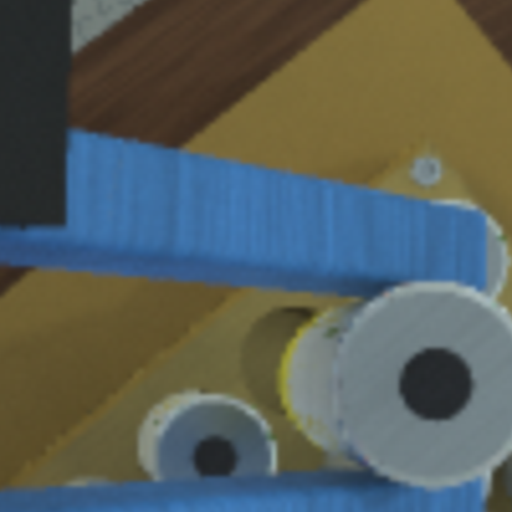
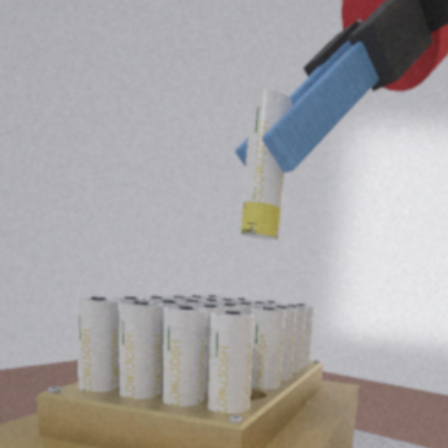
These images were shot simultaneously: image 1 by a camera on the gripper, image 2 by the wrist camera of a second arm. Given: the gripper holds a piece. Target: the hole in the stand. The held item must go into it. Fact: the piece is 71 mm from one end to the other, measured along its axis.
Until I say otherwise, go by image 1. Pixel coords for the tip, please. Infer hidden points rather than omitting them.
x=352, y=380

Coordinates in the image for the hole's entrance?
x=294, y=360

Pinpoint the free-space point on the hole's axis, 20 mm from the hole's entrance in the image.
x=309, y=359

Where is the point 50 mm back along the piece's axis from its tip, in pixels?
x=405, y=383

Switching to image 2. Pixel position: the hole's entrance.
x=248, y=394

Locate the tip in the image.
x=259, y=236

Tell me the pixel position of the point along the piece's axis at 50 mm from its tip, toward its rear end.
x=268, y=139

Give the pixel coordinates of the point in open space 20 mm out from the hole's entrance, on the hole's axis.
x=250, y=360

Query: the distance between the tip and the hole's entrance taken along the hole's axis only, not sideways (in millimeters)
88.8 mm

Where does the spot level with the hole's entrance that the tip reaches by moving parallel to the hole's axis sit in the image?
x=251, y=392

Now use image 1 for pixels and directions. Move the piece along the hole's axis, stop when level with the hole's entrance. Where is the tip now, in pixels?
x=275, y=379

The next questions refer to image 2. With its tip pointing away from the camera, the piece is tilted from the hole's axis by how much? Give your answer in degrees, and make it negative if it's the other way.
-2

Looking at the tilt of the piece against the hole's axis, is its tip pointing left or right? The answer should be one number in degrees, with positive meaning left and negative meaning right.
2

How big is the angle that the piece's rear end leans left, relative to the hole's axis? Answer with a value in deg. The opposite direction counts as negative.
-2

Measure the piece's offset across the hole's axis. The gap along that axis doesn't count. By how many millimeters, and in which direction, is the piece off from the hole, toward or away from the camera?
5.1 mm away from the camera

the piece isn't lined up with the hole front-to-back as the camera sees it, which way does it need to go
forward, toward the camera
